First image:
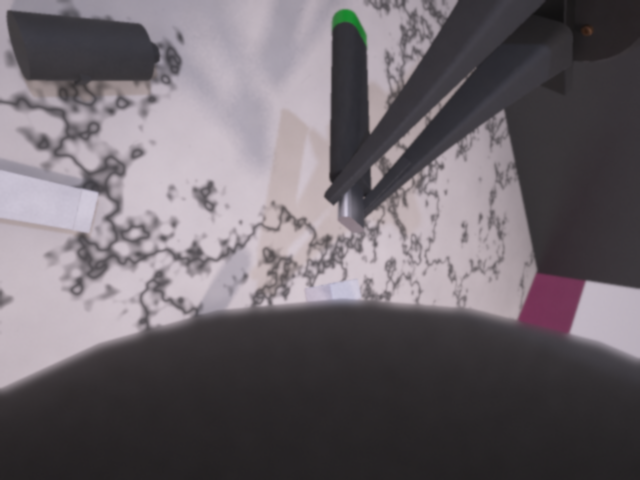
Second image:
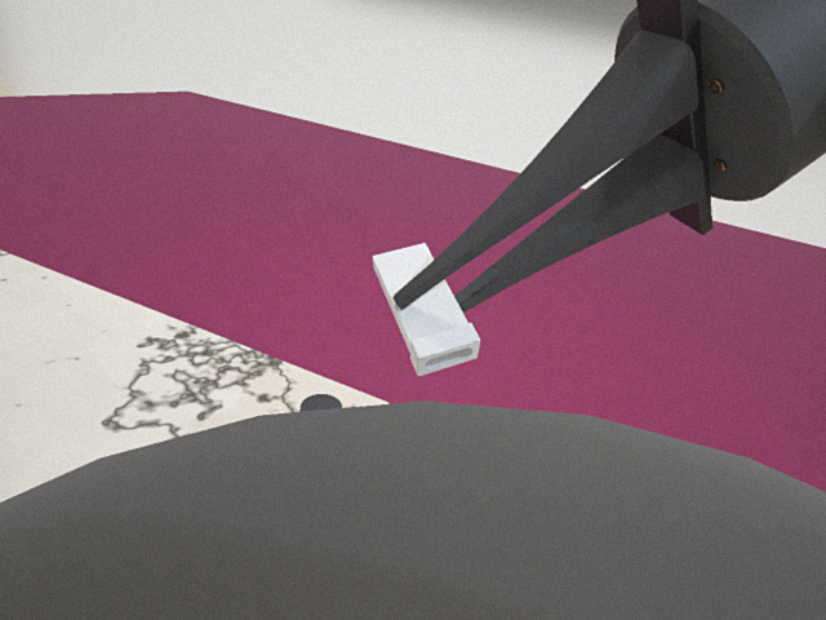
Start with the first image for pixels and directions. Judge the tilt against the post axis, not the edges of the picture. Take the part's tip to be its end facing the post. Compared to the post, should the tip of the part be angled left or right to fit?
Right.
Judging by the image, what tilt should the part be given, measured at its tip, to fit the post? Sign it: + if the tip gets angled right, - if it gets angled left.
10°
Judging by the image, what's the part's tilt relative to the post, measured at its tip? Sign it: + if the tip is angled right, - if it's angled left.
-10°
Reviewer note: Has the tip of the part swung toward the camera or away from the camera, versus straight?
The tip has swung 18° toward the camera.
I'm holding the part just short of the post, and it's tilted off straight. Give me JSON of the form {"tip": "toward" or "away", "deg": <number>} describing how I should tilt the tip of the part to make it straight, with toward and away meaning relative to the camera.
{"tip": "away", "deg": 18}
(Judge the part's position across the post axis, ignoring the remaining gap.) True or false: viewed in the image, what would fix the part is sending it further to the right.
True
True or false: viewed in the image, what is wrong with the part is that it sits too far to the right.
False
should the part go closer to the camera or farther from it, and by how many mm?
farther from the camera, 6.0 mm
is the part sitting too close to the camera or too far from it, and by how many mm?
too close to the camera, 6.0 mm
